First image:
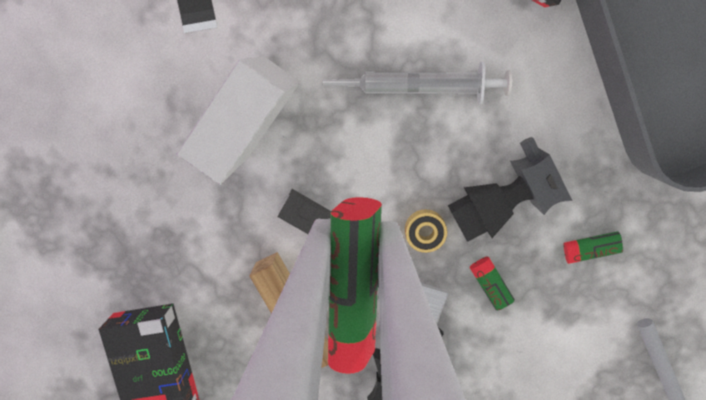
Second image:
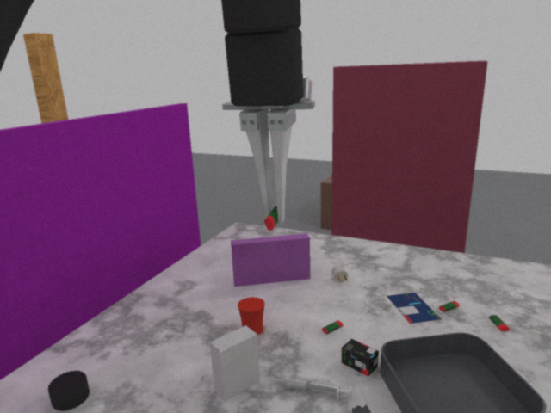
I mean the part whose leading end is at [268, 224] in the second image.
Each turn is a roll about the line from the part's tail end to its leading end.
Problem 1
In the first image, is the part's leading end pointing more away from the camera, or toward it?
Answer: away
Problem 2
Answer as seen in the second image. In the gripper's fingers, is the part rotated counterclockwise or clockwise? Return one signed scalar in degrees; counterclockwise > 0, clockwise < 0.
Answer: 18
